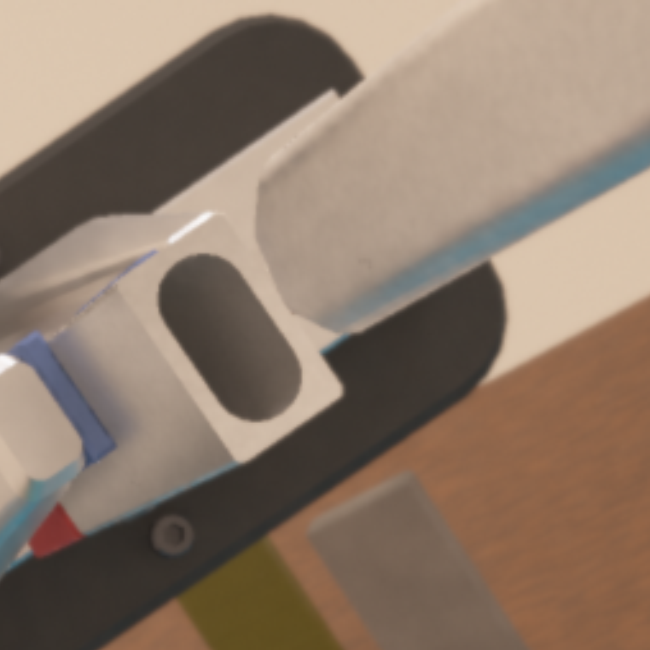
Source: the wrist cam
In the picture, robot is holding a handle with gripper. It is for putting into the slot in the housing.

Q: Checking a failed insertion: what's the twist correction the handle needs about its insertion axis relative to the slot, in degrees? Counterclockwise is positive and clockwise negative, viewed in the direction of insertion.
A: 11°
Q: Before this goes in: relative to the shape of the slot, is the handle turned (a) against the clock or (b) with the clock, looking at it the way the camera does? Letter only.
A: b
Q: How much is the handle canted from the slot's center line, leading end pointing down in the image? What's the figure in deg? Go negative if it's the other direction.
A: 1
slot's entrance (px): (229, 337)
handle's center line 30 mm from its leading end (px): (589, 57)
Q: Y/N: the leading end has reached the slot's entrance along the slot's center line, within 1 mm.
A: no
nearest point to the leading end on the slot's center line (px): (356, 256)
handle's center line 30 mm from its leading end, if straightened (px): (563, 73)
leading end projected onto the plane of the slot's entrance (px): (173, 342)
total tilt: 3°
